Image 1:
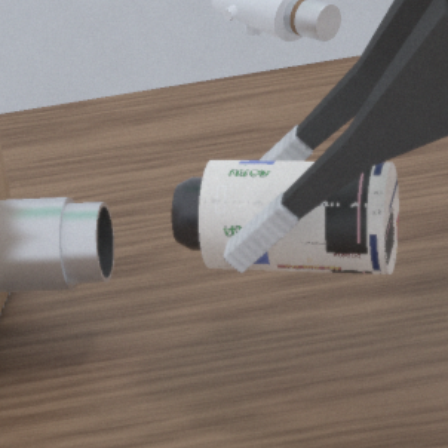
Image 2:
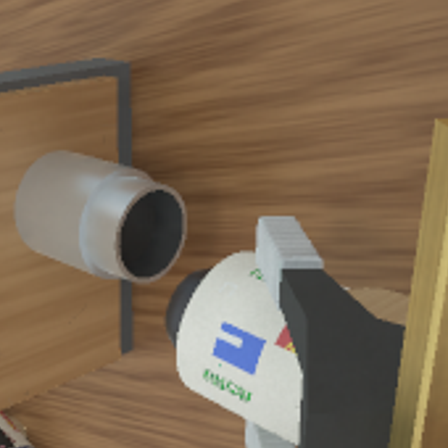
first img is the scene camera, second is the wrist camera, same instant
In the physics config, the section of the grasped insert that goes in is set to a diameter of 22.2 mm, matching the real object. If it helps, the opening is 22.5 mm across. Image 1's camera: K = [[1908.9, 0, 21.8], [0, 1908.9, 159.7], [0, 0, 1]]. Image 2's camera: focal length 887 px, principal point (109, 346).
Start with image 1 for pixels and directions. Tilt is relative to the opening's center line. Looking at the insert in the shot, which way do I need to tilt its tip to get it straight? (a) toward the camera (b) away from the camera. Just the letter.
a

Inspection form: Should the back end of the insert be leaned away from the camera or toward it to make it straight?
The back end should be leaned 2.8° away from the camera.

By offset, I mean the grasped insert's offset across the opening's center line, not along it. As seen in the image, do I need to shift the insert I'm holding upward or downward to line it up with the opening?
downward

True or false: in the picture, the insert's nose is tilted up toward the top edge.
True

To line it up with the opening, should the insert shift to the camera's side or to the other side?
the other side

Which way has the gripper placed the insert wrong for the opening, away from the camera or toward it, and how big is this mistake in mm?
Toward the camera, 12.9 mm.

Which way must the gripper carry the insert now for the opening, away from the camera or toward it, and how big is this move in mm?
Away from the camera, 12.9 mm.
